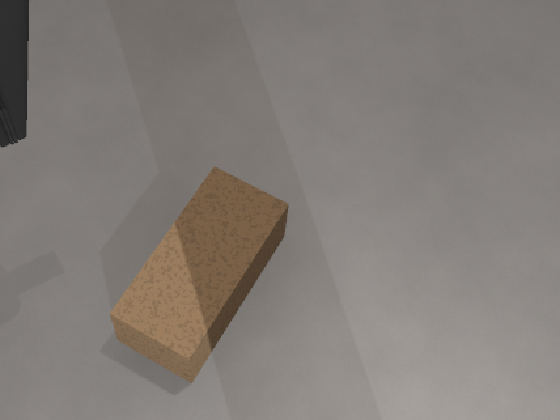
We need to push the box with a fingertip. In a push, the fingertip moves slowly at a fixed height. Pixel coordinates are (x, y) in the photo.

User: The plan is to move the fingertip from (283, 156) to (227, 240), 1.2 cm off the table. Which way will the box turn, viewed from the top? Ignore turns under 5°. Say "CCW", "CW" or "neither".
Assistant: neither
